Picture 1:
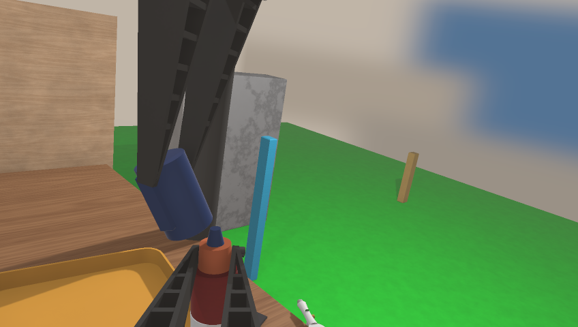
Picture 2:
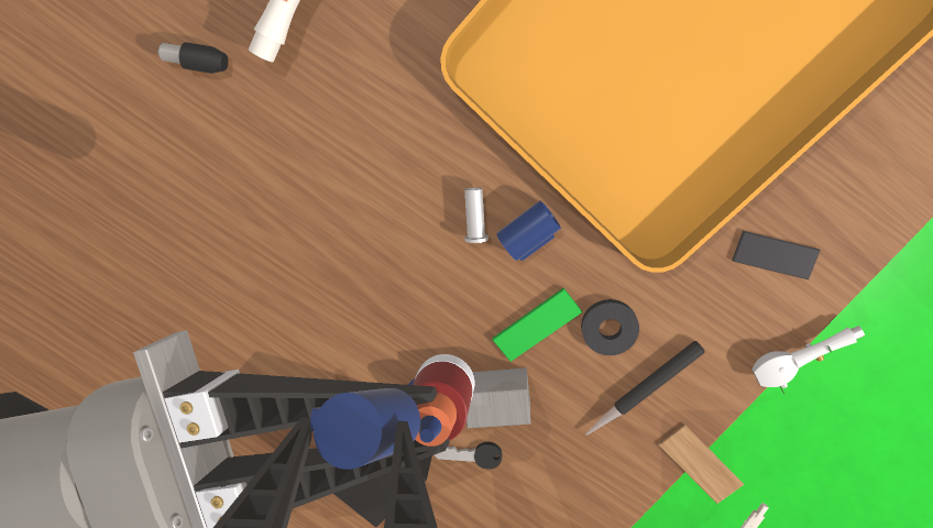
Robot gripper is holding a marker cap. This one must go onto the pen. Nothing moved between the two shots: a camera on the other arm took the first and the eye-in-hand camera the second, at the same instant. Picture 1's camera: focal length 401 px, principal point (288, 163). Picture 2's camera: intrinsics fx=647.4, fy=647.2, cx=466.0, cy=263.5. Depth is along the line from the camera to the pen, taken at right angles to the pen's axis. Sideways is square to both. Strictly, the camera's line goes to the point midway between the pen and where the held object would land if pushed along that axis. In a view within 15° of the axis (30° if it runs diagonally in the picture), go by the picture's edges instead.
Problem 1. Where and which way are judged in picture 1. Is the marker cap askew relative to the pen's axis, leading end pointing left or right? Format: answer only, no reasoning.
Right
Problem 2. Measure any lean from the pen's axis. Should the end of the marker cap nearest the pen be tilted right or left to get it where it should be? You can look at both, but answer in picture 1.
left
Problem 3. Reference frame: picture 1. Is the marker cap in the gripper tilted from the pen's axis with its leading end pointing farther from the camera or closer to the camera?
Farther
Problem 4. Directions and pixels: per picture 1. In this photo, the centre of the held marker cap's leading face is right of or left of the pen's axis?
Left
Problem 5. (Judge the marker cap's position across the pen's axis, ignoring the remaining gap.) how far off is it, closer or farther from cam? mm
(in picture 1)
closer, 7.2 mm
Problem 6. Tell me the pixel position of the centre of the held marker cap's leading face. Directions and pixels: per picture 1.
(190, 226)
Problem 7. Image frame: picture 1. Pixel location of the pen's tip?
(215, 228)
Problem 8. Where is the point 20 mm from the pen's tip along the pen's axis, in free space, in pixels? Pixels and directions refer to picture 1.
(215, 185)
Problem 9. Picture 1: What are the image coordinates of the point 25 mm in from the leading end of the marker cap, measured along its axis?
(165, 173)
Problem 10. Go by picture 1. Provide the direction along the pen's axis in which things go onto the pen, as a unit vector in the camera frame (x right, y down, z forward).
[-0.05, 0.96, 0.27]
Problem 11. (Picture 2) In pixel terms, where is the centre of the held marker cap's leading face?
(390, 420)
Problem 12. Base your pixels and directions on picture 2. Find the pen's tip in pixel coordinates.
(426, 435)
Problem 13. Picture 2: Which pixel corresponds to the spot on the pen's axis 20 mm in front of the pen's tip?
(416, 465)
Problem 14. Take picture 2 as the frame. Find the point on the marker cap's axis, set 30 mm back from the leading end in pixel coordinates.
(349, 430)
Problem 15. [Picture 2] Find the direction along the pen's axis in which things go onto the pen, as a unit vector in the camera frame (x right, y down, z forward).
[0.09, -0.17, 0.98]
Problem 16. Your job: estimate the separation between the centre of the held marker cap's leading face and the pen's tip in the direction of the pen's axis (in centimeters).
0.47 cm
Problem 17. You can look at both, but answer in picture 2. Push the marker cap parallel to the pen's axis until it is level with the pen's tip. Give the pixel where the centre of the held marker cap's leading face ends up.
(393, 414)
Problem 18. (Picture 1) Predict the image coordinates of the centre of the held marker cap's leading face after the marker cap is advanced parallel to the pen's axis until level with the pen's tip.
(190, 236)
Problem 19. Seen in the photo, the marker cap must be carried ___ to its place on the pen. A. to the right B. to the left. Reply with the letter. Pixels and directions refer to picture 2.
A
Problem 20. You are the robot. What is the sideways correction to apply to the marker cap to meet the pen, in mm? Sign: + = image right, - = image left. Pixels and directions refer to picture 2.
+12.6 mm
